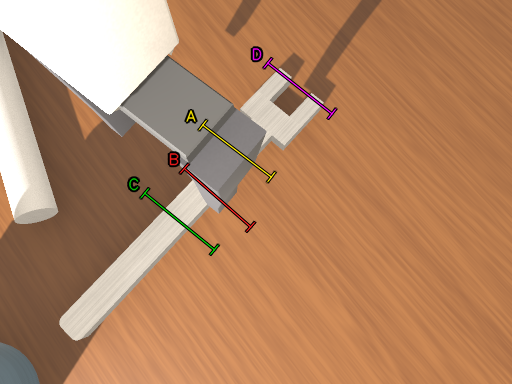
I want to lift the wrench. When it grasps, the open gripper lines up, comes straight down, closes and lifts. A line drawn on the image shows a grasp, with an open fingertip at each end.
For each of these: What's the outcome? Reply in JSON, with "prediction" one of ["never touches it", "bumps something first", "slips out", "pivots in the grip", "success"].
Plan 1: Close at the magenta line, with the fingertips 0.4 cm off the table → {"prediction": "pivots in the grip"}
